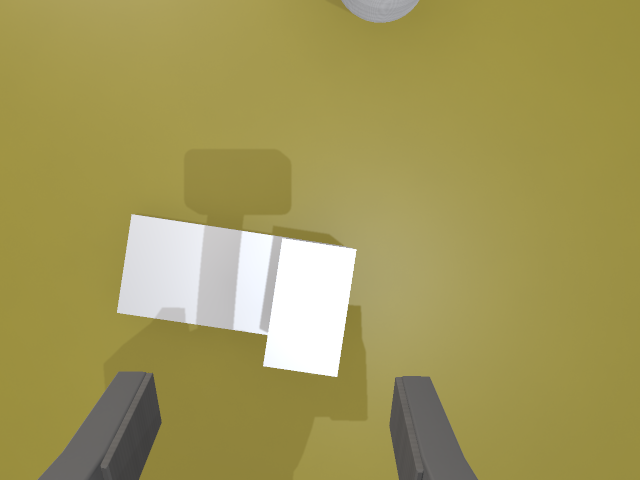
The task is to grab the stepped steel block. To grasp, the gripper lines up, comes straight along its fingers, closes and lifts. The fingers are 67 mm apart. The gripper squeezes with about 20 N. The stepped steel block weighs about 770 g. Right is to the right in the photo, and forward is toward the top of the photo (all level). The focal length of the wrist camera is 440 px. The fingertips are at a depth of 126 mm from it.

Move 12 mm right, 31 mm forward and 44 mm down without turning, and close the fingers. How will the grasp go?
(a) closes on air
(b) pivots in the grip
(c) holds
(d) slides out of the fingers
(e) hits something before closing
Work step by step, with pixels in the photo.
Open fingertips: (229, 275) and (402, 278)
Their height above the table: 38 mm
Way in: clear.
The fingers overlap it by 26 mm from their tips.
Width at the pads: 28 mm
Once gripped, the pads press on it head-on.
Weight: about 770 g
Center of mass: (271, 288)
The pads can hold that.
Answer: c

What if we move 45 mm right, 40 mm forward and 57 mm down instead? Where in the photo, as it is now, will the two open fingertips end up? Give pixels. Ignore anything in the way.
(314, 250) and (474, 253)
